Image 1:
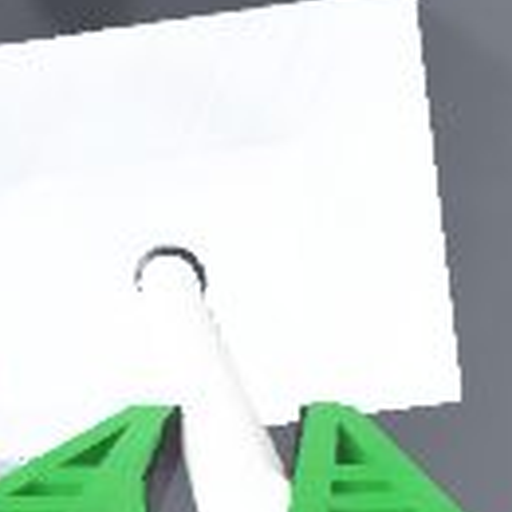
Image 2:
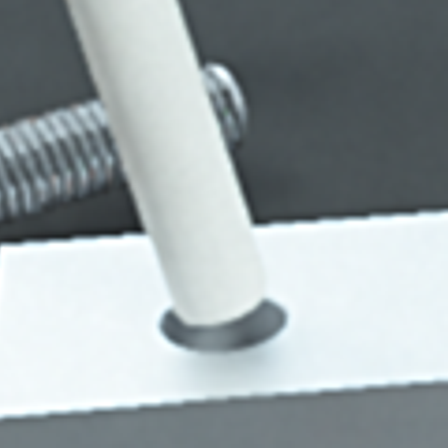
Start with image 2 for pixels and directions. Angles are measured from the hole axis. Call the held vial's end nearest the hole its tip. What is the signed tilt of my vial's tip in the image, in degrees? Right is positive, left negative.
13°
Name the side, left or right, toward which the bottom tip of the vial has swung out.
right
